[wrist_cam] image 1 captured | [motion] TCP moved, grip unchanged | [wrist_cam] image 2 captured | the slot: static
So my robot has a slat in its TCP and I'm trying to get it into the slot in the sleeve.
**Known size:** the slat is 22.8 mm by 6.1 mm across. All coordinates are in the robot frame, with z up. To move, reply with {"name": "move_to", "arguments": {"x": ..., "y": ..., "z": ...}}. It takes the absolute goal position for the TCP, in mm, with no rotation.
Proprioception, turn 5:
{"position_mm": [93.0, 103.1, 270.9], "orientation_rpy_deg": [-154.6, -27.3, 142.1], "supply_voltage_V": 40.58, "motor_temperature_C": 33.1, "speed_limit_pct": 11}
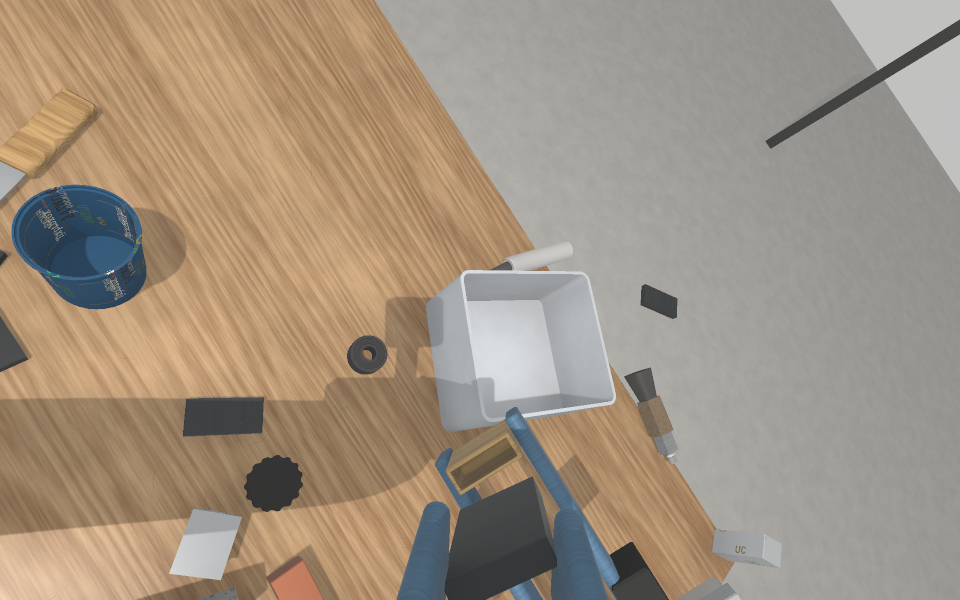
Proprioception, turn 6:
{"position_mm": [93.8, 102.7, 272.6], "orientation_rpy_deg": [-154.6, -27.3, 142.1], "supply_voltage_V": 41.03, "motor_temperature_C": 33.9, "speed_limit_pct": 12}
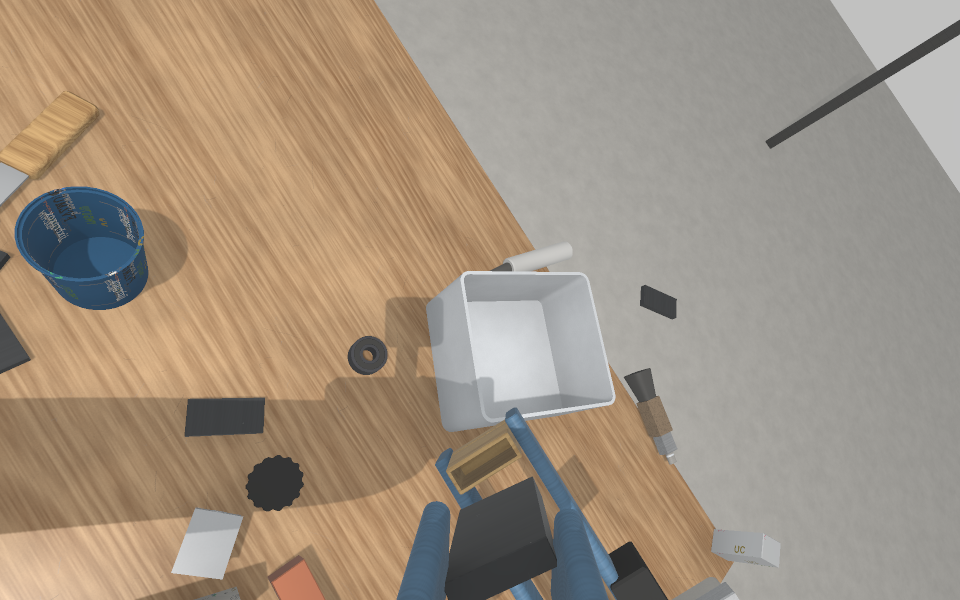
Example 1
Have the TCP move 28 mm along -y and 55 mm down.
{"name": "move_to", "arguments": {"x": 93.8, "y": 74.7, "z": 217.6}}
